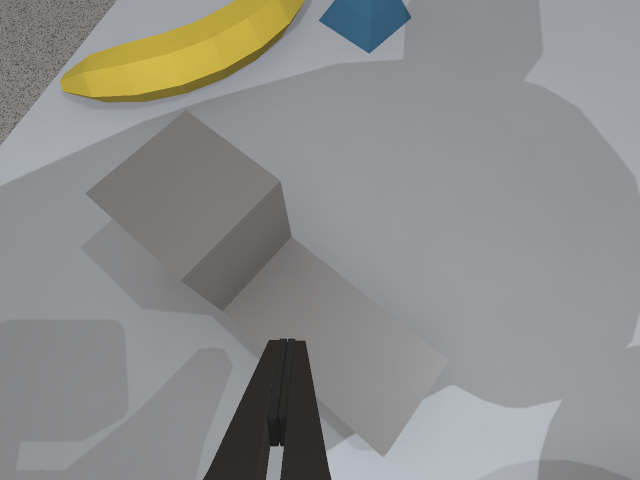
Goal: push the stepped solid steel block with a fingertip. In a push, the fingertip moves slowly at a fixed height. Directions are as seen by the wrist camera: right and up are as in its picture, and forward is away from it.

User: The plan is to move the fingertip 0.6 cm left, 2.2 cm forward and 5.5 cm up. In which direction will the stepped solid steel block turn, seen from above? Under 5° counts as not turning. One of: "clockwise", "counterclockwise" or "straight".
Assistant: counterclockwise
